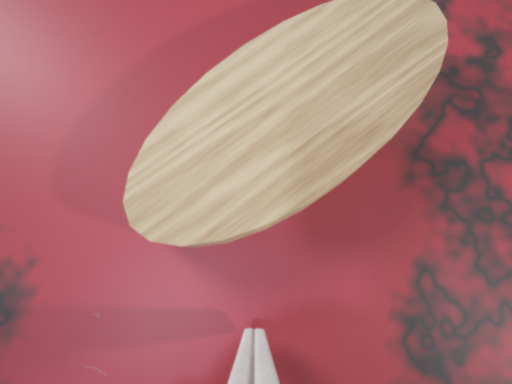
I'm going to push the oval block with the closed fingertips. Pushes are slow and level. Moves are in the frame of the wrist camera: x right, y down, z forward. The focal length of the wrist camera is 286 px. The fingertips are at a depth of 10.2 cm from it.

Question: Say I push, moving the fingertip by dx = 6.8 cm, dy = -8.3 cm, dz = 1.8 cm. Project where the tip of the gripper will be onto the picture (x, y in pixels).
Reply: (415, 115)

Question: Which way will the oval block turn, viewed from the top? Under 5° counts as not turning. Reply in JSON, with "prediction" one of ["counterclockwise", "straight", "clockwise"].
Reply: {"prediction": "straight"}
